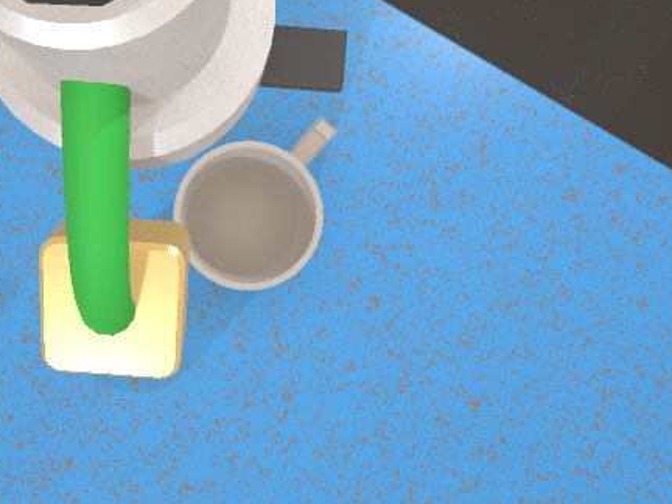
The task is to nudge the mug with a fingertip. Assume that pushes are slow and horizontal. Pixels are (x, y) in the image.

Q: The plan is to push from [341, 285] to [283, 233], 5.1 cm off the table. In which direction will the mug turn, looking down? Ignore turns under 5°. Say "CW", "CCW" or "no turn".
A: no turn
